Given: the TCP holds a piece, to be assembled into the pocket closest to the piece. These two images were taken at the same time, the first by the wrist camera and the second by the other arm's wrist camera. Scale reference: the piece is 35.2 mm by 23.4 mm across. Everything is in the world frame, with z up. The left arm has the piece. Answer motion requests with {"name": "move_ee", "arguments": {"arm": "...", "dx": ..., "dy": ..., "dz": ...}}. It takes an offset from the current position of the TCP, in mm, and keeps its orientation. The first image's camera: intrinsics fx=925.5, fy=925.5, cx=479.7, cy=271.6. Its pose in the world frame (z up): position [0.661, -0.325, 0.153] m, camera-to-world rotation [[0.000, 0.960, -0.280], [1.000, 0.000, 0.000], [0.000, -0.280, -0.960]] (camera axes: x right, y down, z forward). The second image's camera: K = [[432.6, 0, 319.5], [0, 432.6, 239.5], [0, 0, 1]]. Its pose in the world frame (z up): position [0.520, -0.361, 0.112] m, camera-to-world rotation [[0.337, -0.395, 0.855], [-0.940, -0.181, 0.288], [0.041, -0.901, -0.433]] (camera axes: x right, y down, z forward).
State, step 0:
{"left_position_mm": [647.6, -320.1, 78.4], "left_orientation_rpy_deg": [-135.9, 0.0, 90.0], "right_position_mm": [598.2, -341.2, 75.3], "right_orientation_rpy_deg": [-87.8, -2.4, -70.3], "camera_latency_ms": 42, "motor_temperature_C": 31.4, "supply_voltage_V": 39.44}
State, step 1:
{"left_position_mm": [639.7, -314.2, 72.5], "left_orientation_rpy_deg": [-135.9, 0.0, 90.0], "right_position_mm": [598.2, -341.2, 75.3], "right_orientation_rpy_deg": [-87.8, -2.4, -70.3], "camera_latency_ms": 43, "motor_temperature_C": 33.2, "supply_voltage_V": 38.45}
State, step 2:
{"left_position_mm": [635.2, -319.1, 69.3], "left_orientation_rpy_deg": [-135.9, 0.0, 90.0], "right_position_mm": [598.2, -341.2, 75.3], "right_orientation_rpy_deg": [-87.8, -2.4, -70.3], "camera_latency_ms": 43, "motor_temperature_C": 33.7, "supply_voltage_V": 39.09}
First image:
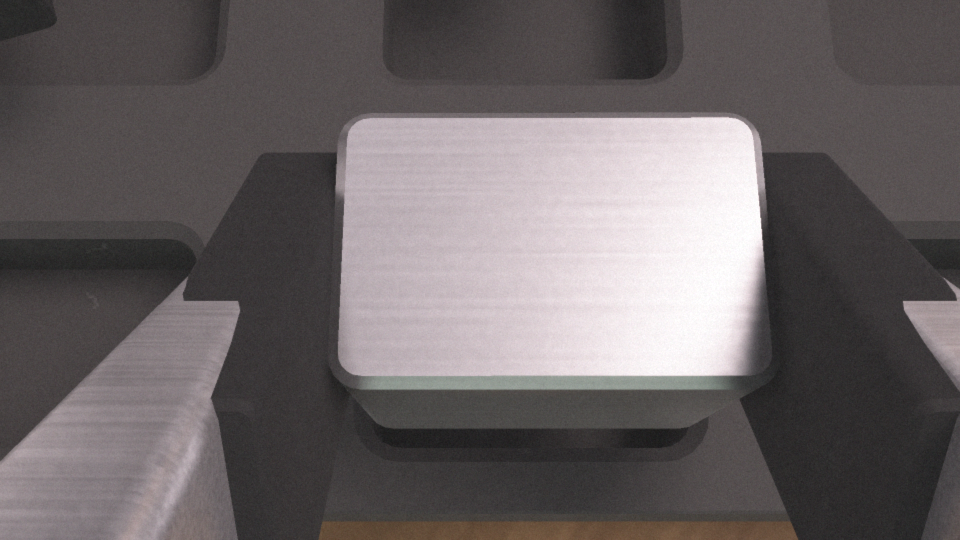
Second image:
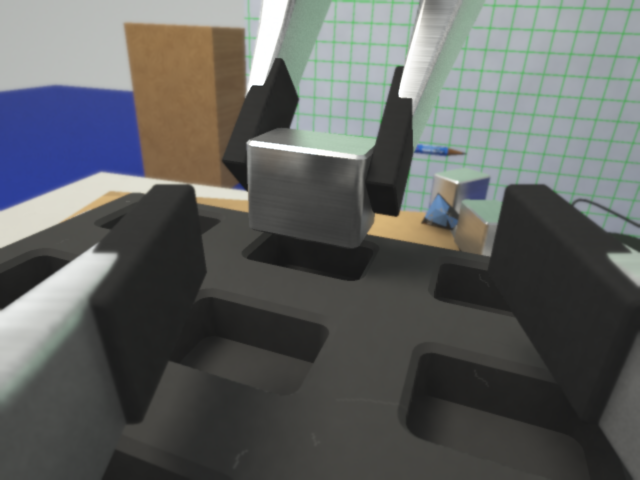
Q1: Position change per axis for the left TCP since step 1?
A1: [-4.5, -4.9, -3.2]
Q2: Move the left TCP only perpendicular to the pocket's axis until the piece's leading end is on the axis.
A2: {"name": "move_ee", "arguments": {"arm": "left", "dx": 0.0, "dy": 0.0, "dz": 0.0}}
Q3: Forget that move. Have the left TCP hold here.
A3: {"name": "move_ee", "arguments": {"arm": "left", "dx": 0.0, "dy": 0.0, "dz": 0.0}}
